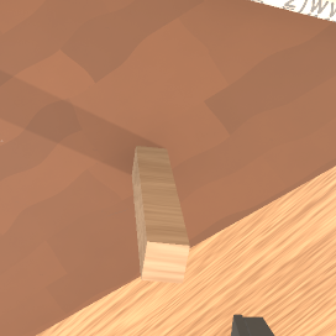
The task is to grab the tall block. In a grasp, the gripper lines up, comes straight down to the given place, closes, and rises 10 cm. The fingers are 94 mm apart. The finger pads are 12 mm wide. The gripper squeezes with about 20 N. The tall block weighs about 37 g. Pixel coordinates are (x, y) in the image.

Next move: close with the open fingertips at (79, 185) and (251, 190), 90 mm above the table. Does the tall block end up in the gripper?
No.
